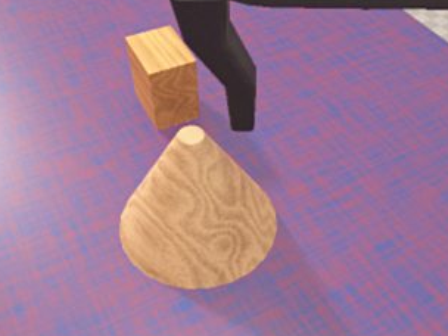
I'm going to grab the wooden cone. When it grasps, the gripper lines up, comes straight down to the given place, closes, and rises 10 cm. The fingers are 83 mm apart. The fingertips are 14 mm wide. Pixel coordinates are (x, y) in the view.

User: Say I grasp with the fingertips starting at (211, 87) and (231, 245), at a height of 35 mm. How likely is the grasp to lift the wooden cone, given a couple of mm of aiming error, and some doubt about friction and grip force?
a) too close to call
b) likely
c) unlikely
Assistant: a
